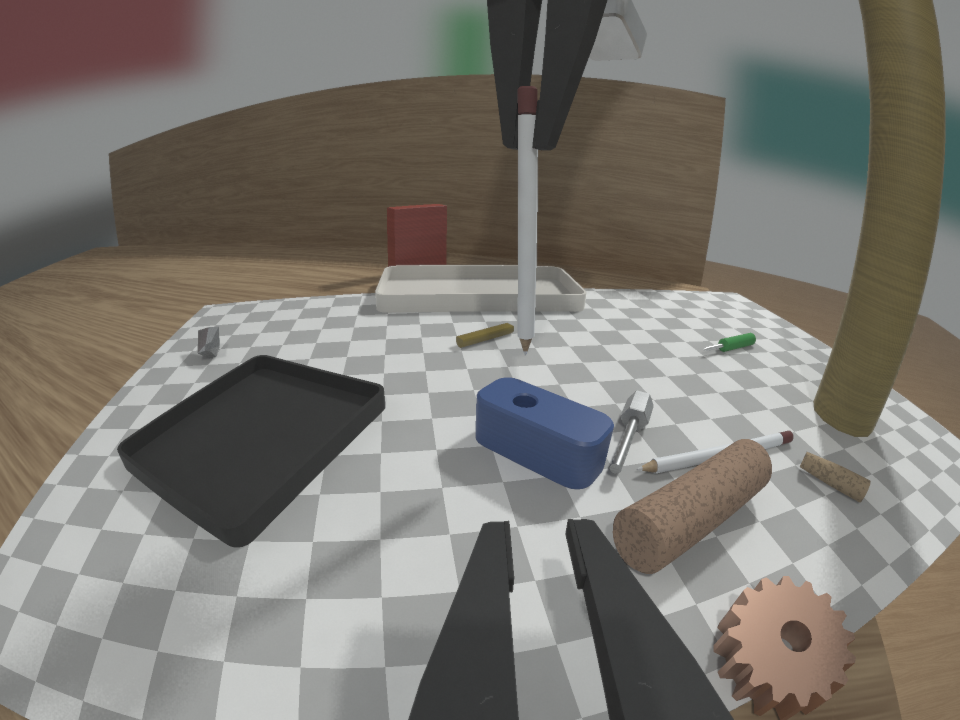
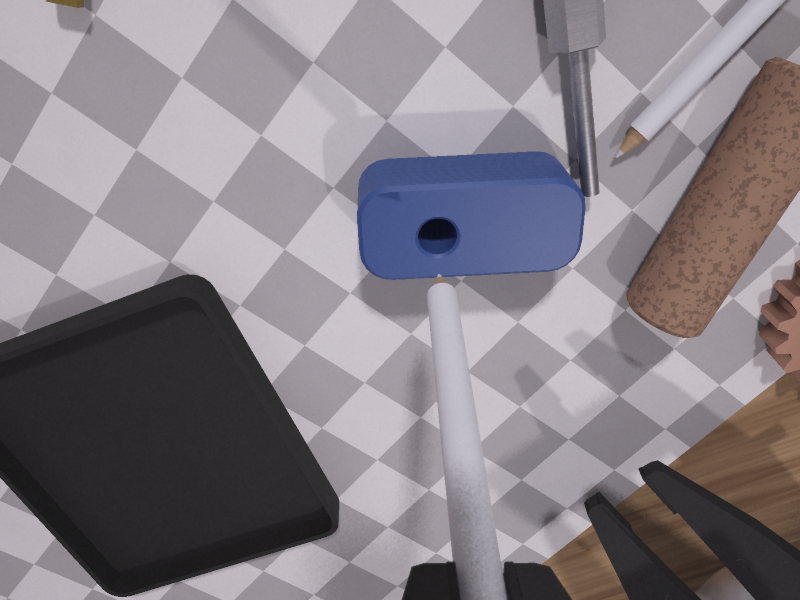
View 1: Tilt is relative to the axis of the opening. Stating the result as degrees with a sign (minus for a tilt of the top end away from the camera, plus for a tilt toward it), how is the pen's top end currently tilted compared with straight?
+3°
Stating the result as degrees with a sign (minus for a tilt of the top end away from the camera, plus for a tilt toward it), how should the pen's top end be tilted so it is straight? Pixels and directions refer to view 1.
-3°
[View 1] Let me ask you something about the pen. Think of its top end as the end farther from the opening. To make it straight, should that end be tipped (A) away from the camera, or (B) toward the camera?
A
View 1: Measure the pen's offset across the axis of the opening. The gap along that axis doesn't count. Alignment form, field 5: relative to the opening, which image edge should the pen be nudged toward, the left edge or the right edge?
Right edge
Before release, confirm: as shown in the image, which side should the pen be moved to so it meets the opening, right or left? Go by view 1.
Right
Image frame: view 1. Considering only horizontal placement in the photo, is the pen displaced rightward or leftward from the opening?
It's displaced leftward.
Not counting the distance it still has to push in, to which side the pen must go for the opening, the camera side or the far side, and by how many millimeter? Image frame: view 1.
To the camera side, 0.7 mm.
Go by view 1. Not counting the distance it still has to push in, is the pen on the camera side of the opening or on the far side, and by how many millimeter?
On the far side, 0.7 mm.
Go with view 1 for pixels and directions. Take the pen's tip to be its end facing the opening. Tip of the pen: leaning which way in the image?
Right
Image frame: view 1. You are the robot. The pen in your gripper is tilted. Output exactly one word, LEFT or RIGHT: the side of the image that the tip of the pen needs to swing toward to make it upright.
LEFT
